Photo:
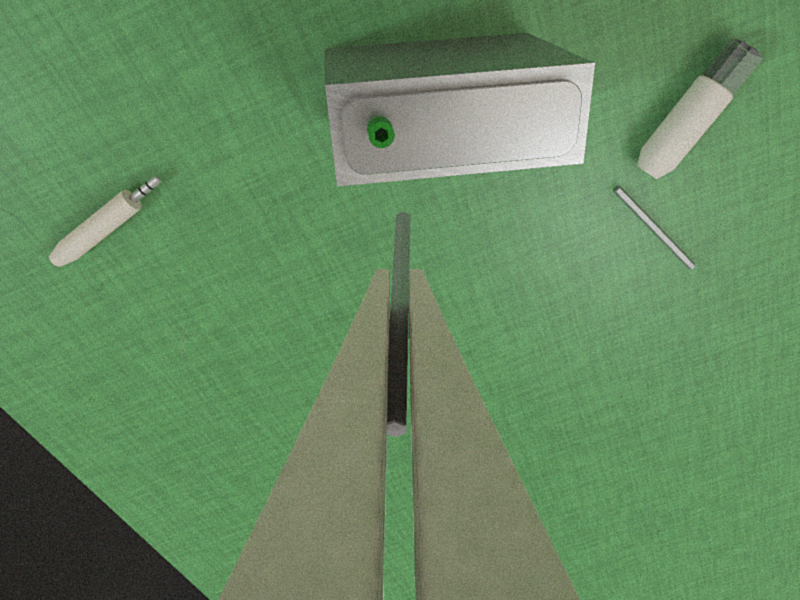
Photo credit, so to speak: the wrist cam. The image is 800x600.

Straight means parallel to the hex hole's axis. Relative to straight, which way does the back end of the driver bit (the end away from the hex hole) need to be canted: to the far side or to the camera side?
Camera side

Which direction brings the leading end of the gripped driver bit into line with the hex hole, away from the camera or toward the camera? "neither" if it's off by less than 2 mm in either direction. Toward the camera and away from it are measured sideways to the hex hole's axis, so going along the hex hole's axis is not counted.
Toward

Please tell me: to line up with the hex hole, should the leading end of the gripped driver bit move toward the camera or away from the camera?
Toward

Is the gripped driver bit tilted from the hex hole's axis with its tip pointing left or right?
Right

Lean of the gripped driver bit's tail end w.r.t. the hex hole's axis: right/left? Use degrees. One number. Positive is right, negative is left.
-9
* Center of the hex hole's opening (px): (381, 135)
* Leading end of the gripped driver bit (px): (403, 217)
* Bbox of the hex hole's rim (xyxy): [374, 127, 388, 142]
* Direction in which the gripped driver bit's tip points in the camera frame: [0.03, -0.62, 0.78]
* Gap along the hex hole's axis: 32.2 mm
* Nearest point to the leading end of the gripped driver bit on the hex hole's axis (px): (395, 178)
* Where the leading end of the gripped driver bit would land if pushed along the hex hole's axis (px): (388, 169)
